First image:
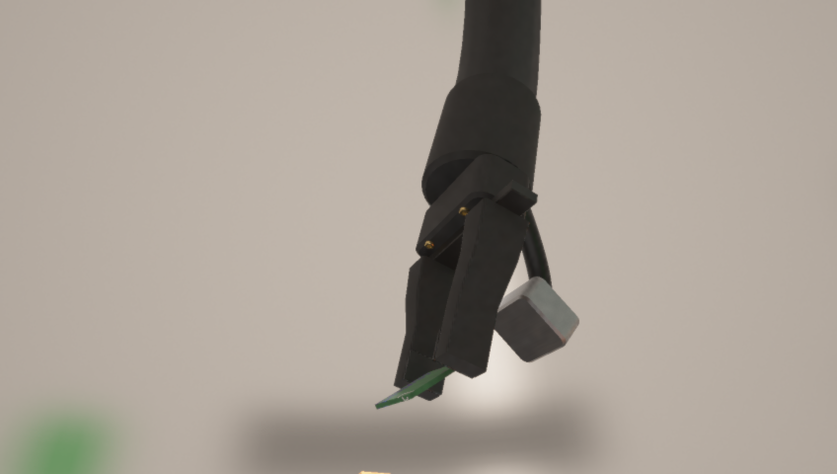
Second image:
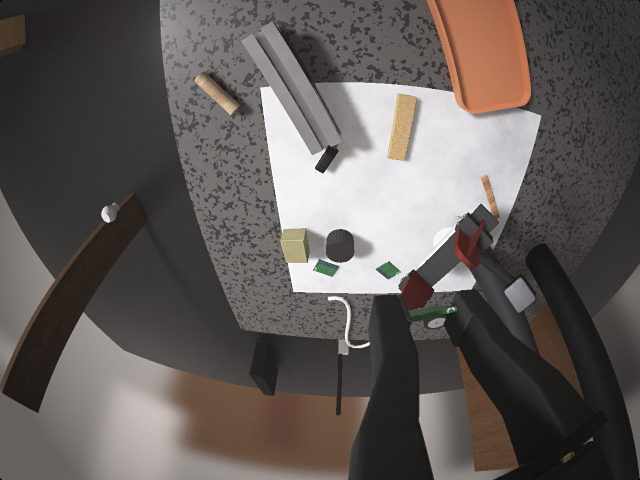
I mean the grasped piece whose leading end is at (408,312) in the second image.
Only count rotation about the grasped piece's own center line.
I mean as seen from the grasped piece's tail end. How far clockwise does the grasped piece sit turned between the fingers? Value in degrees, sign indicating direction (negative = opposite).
-7
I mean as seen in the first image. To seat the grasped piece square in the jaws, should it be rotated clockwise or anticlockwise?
anticlockwise
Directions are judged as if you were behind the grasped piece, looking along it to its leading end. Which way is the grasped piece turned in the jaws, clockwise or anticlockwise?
anticlockwise
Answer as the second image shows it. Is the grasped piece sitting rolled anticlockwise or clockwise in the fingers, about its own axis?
anticlockwise
